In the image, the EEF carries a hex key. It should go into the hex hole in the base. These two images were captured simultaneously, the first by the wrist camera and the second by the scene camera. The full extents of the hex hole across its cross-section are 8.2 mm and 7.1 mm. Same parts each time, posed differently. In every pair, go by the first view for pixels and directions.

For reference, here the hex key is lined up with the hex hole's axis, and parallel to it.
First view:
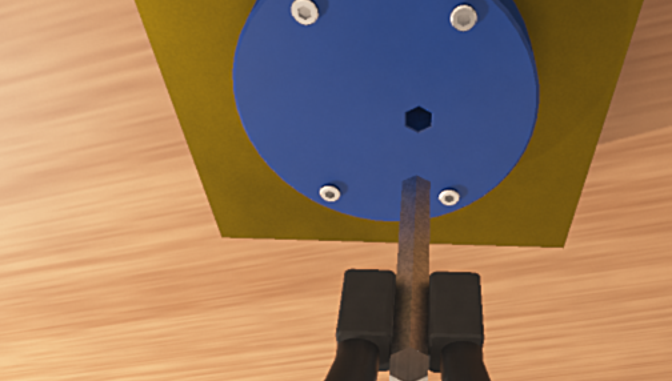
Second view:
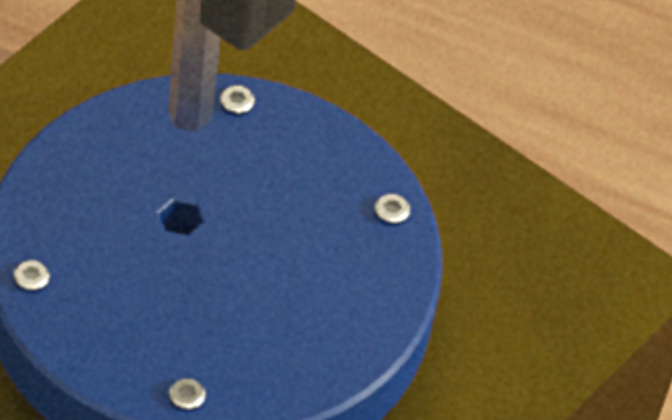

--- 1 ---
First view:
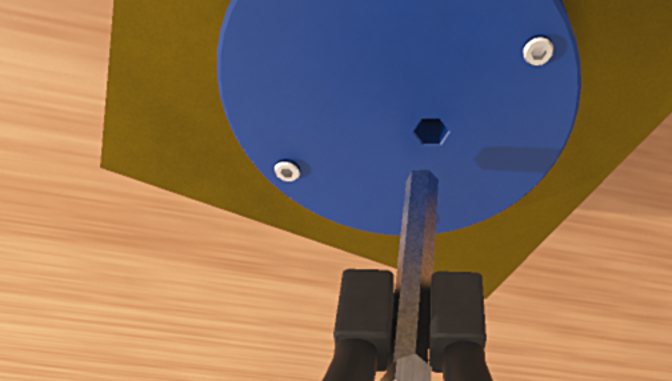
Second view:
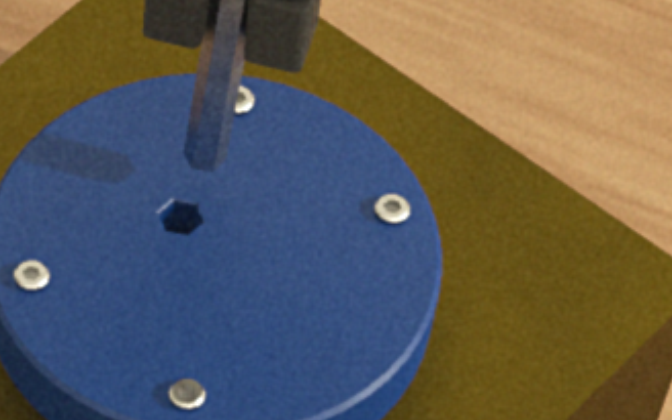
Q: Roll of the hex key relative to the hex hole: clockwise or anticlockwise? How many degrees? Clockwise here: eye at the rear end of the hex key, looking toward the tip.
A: anticlockwise, 5 degrees
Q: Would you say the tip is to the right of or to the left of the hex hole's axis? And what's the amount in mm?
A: left, 1.9 mm
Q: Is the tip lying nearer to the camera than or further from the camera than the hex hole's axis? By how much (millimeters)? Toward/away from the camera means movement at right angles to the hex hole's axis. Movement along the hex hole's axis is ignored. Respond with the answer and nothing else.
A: further, 7.2 mm
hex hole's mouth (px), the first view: x=431, y=132
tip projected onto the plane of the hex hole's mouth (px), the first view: x=423, y=156
